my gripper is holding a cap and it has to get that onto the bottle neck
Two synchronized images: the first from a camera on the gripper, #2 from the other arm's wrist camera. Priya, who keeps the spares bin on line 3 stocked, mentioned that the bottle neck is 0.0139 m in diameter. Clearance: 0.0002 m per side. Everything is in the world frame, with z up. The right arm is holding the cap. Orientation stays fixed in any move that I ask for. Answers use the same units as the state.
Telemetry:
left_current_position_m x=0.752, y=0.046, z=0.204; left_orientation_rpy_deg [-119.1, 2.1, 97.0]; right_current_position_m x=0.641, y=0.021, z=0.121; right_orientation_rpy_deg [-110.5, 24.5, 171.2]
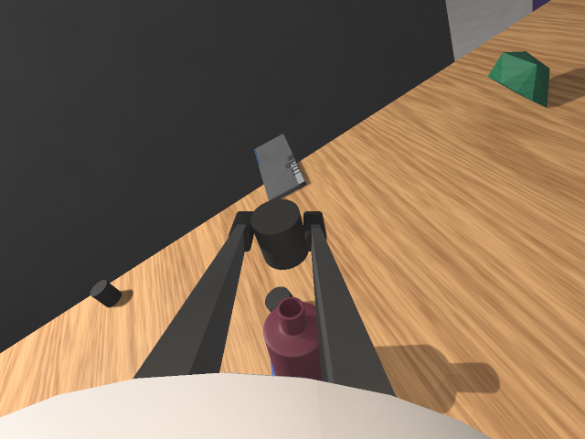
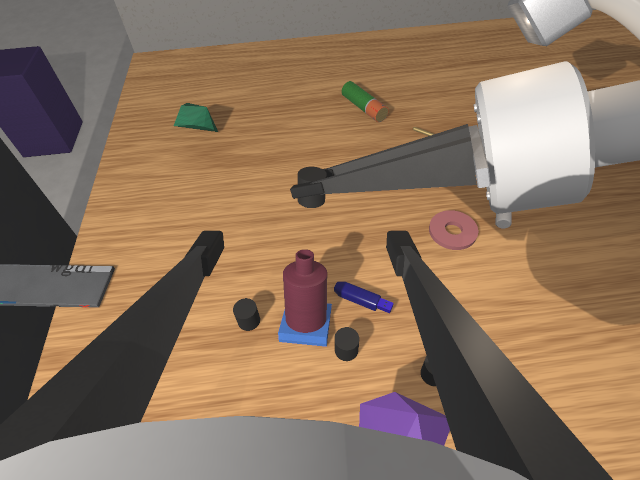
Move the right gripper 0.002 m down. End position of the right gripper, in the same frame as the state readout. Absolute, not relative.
x=0.641, y=0.021, z=0.119
